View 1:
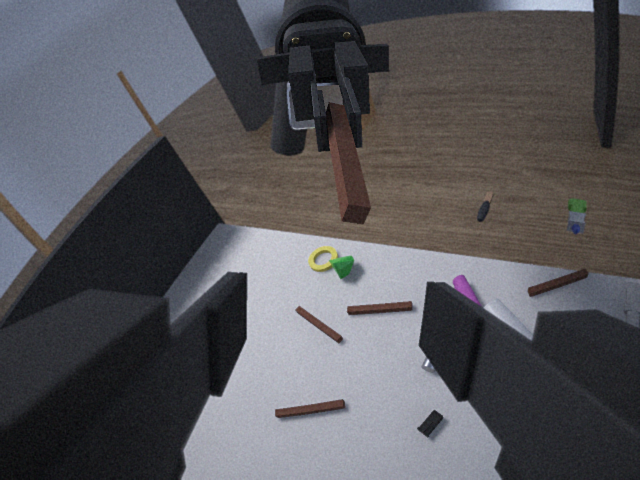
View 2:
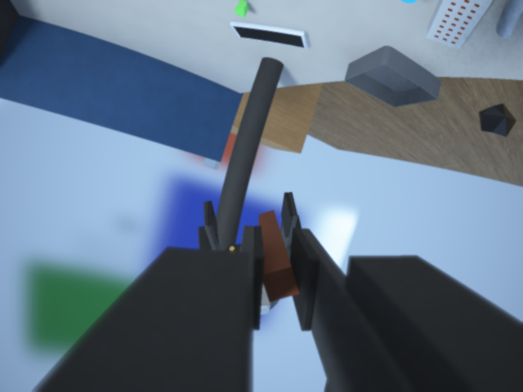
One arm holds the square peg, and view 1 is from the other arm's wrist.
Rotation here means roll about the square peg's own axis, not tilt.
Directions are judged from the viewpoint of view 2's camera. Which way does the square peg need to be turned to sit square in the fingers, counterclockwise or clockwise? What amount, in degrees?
Clockwise, 20°
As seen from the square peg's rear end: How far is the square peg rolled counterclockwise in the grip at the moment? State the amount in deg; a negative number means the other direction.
20
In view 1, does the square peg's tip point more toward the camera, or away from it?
Toward
